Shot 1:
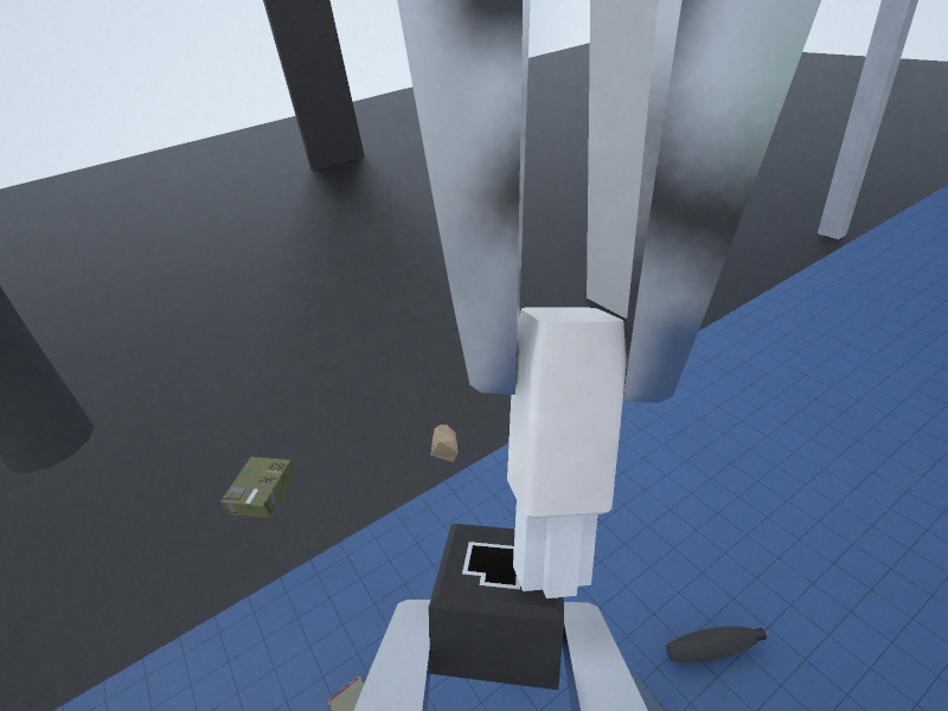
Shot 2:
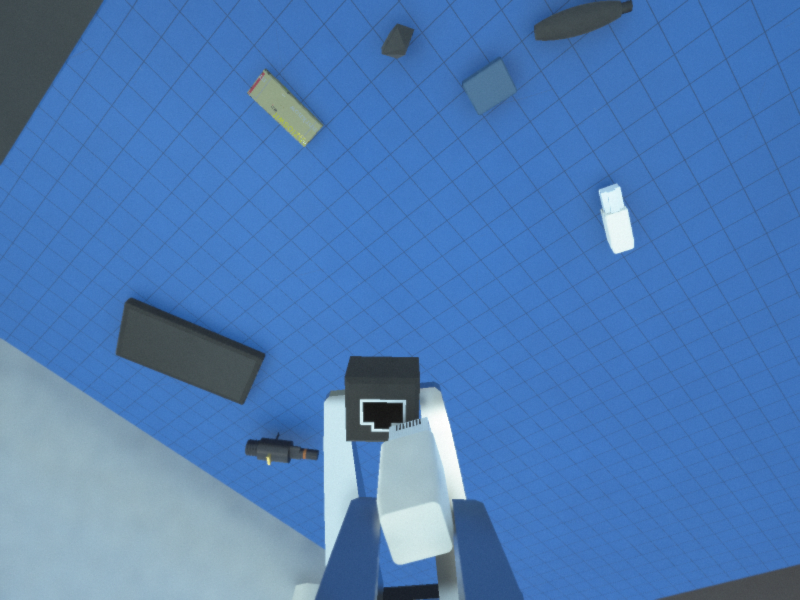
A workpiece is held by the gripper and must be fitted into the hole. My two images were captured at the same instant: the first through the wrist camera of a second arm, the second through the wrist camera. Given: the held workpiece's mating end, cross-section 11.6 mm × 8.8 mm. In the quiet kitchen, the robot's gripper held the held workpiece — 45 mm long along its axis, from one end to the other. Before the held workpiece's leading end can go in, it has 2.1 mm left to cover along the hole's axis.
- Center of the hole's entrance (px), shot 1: (502,561)
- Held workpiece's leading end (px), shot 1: (551,576)
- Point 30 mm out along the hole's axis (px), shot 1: (507,410)
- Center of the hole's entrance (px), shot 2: (382,412)
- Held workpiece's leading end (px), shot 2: (411,431)
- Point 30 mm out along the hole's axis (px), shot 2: (377,479)
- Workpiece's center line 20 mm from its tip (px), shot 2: (413,467)
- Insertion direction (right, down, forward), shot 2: [0.01, -0.29, 0.96]
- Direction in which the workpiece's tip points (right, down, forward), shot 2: [0.00, -0.19, 0.98]
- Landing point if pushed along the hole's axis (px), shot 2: (411,427)
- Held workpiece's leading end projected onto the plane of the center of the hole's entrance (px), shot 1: (550,586)

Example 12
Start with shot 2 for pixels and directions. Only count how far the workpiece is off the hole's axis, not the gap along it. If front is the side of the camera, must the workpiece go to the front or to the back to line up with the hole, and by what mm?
To the front, 4.8 mm.

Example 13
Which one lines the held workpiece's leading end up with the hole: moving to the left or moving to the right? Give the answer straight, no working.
Left

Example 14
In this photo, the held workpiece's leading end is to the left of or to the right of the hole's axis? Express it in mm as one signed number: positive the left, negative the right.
-8.6

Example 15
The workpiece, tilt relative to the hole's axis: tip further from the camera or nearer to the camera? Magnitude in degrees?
6 degrees further

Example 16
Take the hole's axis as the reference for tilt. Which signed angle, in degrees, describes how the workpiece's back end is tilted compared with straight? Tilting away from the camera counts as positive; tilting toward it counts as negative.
-6°

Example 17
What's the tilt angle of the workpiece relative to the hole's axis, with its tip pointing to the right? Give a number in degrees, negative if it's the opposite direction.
0

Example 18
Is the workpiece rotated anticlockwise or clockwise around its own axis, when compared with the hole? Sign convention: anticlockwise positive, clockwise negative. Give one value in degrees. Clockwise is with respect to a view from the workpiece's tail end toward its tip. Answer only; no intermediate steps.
17

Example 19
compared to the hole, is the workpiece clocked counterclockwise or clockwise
counterclockwise
